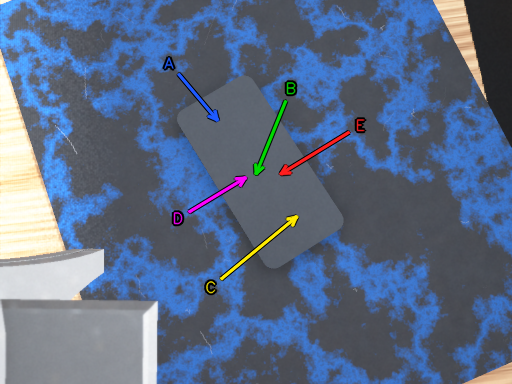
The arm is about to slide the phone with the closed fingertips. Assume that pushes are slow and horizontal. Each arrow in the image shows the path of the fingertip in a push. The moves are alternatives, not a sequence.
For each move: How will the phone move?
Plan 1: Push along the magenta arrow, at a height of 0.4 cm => It slides along with almost no turn.
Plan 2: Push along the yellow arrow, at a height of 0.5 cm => It slides, and turns counterclockwise by about 25° (seen from above).
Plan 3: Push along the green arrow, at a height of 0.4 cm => It slides, and turns counterclockwise by about 10° (seen from above).
